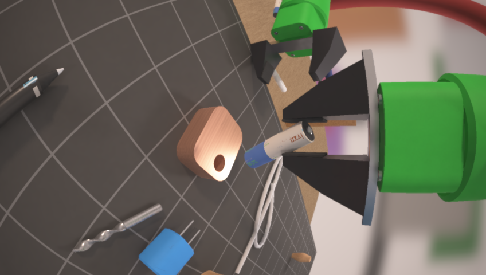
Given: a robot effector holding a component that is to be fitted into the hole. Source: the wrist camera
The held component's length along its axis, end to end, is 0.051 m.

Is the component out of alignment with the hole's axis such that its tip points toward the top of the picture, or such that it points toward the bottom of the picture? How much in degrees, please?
down, 21.5°
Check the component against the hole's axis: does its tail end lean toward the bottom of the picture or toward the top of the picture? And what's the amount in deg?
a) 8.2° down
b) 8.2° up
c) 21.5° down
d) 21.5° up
d
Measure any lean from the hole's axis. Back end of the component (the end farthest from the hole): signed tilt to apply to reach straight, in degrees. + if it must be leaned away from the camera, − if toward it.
14.9°
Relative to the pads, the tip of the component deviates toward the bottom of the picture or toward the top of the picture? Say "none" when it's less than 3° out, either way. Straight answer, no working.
down
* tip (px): (251, 159)
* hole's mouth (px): (219, 163)
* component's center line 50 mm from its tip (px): (308, 130)
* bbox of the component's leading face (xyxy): [244, 150, 258, 168]
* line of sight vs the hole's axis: 49.4°
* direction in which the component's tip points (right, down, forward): [-0.64, 0.40, 0.66]
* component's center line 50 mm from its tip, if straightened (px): (319, 163)
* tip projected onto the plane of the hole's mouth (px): (219, 156)
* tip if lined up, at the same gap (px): (251, 166)
